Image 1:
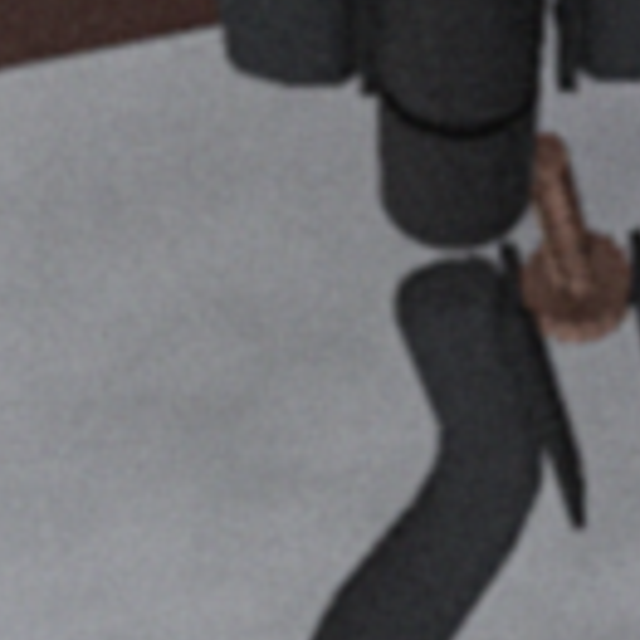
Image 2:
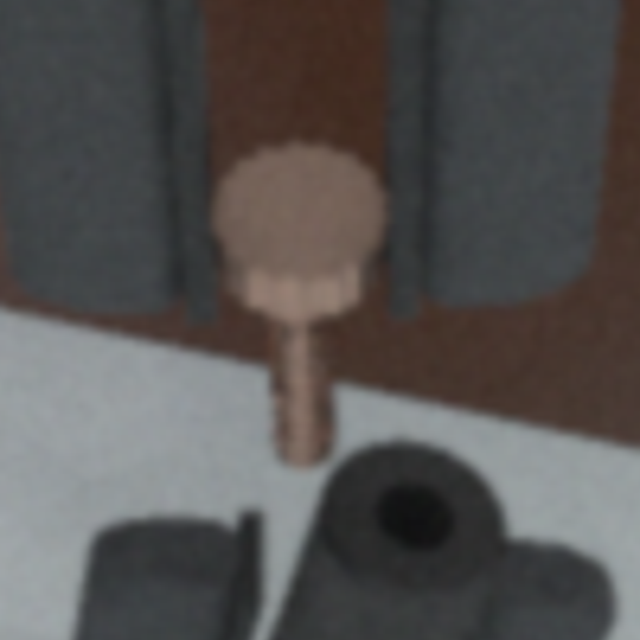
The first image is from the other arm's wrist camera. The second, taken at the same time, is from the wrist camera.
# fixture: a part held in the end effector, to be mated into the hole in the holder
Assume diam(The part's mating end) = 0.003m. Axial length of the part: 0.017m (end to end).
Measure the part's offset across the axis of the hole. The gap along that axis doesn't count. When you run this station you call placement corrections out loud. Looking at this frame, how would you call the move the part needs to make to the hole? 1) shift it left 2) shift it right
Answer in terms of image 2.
2
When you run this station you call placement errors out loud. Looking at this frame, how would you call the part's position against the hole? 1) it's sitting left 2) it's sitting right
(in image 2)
1
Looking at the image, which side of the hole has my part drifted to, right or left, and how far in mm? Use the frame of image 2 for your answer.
Left, 5.7 mm
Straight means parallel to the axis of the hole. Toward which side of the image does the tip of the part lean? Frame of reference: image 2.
Right
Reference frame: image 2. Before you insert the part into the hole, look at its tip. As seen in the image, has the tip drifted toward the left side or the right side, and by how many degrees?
The right side, 11.1 degrees
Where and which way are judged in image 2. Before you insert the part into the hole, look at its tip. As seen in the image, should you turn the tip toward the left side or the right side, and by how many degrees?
The left side, 11.1 degrees
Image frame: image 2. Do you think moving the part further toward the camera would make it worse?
No
